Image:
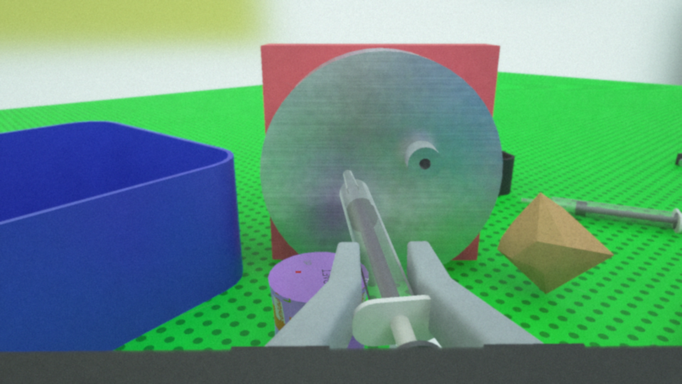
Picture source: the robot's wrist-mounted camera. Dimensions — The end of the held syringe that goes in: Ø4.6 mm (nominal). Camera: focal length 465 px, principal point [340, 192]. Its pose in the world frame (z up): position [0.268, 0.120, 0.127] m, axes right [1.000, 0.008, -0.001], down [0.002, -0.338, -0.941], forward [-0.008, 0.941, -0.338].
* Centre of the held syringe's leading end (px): [347, 174]
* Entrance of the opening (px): [425, 164]
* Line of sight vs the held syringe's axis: 22.0°
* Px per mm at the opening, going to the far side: 2.2
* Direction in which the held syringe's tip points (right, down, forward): [-0.11, -0.39, 0.91]
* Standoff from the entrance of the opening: 13.3 mm
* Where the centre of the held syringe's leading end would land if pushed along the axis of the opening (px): [347, 165]
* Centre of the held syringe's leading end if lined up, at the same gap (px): [430, 173]
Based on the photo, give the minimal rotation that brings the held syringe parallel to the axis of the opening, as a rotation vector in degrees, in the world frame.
[-3, 0, -7]
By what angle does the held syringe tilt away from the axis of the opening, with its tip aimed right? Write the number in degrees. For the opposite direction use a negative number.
-5.6
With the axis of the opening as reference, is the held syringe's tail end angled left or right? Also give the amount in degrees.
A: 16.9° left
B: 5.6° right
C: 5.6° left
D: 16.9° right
B
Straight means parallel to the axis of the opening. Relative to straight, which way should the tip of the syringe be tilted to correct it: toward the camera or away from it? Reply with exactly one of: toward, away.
away
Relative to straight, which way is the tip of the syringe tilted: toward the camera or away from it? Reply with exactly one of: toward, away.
toward
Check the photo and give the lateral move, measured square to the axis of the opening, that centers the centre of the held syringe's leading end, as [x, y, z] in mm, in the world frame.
[34.3, 0.0, 0.6]
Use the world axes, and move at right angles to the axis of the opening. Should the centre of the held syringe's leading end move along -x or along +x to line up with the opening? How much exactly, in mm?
34.3 mm +x
